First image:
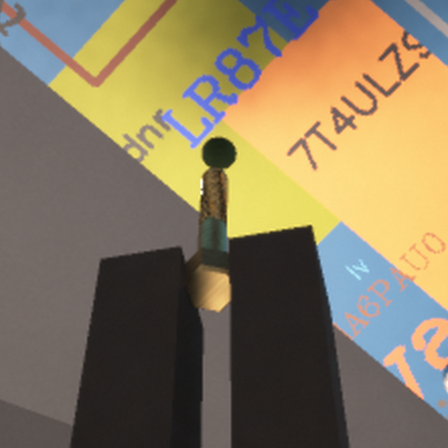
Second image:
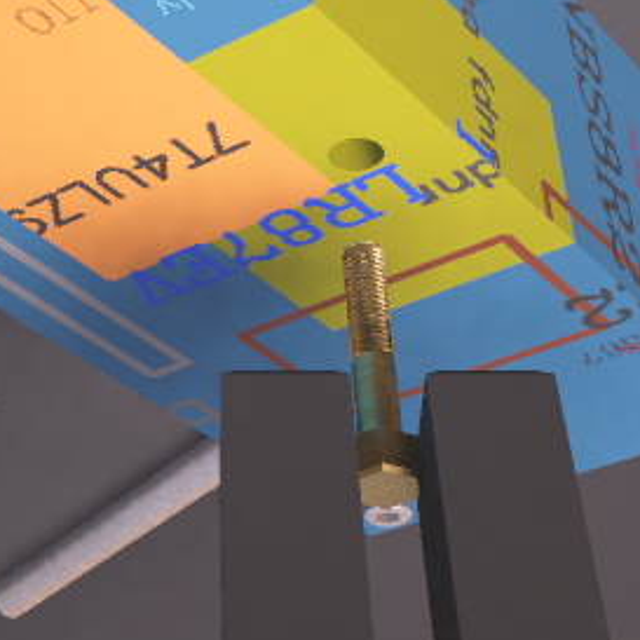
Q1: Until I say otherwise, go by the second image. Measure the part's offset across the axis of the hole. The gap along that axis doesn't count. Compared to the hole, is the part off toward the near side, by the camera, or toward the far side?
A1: Toward the far side, 0.9 mm.
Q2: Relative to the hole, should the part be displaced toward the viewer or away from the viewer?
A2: Toward the viewer
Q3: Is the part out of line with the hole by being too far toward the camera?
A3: No
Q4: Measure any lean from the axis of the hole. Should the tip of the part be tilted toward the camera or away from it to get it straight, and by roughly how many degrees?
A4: Toward the camera, 5°
